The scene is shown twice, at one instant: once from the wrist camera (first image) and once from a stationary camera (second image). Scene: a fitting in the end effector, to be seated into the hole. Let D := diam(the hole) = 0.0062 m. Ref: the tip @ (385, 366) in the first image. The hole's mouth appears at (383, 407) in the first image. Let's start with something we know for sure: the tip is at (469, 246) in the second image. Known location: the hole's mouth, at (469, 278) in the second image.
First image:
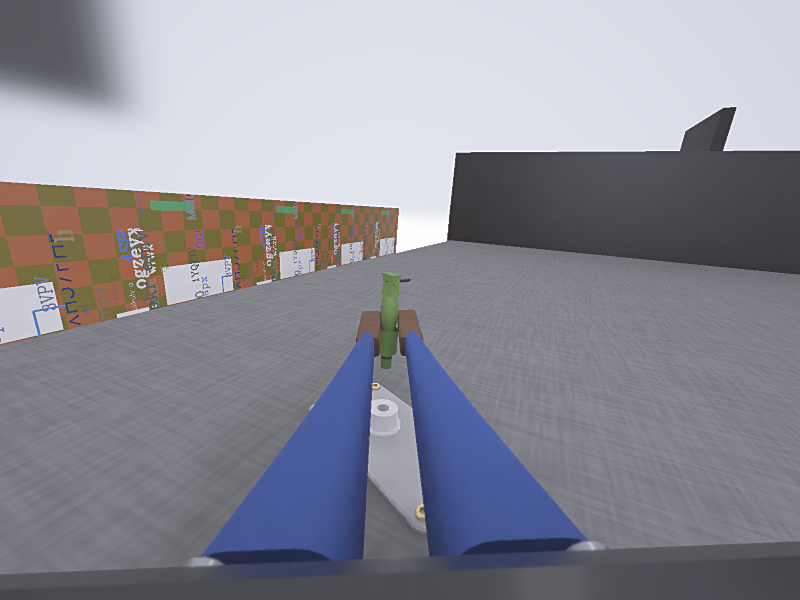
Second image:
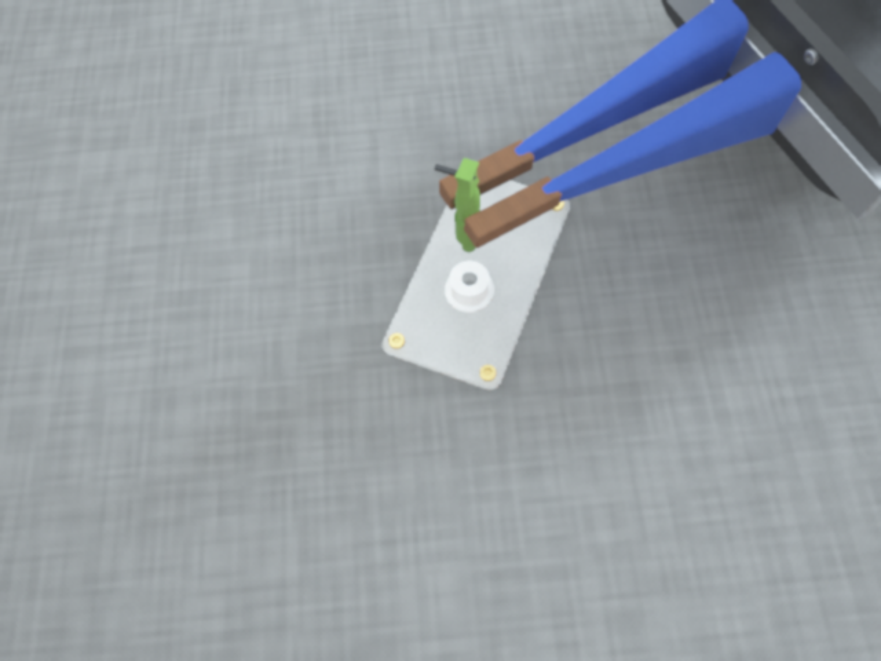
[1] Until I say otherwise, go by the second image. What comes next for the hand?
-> It's lined up and straight, so slide it straight in.
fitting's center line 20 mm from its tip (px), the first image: (388, 327)
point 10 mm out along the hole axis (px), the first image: (384, 389)
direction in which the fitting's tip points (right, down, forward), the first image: [-0.06, 0.96, 0.28]
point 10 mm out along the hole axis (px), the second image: (468, 265)
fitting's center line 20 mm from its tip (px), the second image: (468, 215)
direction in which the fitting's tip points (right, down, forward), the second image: [0.04, 0.45, 0.89]
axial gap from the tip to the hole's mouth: 22.9 mm
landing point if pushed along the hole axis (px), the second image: (469, 277)
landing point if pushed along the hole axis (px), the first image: (383, 407)
